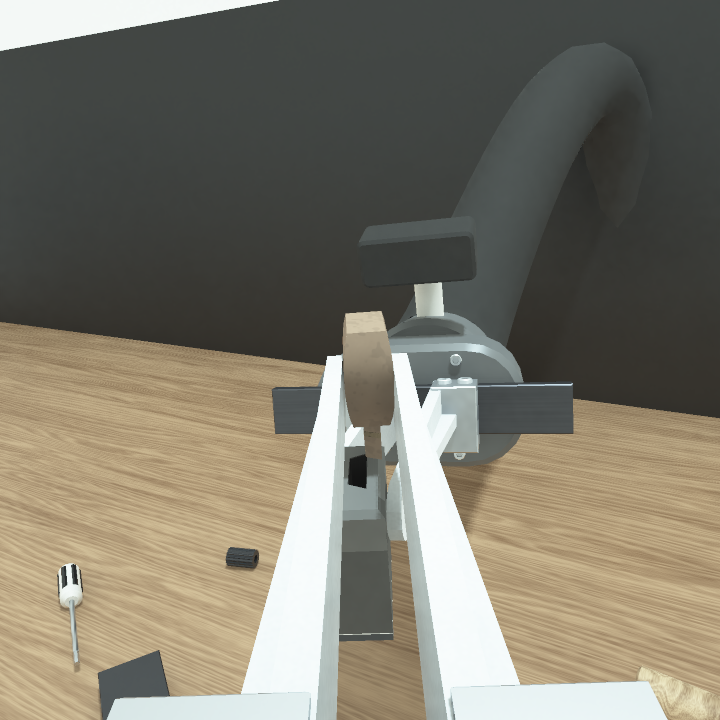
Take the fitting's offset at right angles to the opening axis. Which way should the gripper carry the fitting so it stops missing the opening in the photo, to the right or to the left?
It should carry it to the left.

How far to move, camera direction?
5.8 mm toward the camera.

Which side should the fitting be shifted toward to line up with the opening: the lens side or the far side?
the lens side

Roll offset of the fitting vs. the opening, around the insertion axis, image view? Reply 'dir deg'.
ccw 4

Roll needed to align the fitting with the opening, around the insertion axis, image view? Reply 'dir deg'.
cw 4
